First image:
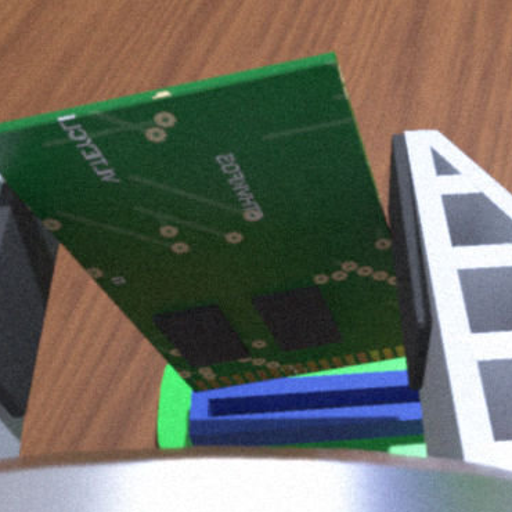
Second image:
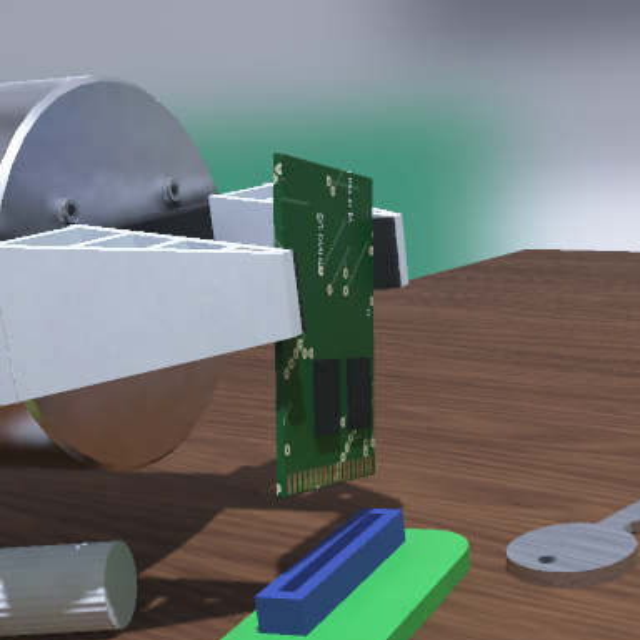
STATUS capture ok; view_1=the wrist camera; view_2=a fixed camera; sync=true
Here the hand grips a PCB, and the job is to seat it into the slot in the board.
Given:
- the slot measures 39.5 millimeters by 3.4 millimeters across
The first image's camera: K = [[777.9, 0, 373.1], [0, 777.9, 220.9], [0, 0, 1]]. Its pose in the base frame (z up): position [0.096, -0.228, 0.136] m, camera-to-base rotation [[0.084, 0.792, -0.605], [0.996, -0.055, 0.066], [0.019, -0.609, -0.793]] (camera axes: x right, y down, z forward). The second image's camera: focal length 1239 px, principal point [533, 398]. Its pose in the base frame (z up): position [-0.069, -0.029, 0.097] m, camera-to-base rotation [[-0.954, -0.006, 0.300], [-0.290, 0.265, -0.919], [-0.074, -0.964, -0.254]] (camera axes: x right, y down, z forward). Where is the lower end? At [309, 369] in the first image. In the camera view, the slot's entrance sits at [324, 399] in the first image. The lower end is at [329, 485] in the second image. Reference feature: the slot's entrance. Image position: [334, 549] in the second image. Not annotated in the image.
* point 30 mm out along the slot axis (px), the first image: [317, 309]
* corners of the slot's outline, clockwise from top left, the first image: [208, 398], [436, 382], [439, 401], [207, 417]
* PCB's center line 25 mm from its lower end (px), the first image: [260, 286]
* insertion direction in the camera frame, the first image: [-0.02, 0.61, 0.79]
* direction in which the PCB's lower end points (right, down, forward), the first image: [0.20, 0.59, 0.78]
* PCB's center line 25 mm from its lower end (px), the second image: [328, 354]
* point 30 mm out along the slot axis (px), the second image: [315, 399]
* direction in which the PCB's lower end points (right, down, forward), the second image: [0.00, 1.00, 0.05]
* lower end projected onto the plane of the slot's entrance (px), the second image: [336, 545]
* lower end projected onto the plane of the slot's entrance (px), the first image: [312, 403]

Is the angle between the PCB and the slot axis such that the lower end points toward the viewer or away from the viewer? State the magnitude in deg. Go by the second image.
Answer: toward, 11°

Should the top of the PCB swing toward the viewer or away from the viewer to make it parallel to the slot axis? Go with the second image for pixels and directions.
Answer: toward

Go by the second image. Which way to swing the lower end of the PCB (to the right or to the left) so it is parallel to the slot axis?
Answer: right

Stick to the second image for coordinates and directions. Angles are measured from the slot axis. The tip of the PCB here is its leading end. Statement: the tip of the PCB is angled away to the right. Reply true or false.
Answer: false

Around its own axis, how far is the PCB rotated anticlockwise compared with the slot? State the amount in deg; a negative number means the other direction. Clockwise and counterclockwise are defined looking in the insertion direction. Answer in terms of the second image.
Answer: 0

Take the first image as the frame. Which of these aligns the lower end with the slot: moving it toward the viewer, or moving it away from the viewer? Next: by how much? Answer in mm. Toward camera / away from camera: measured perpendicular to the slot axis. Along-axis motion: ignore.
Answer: 0 mm
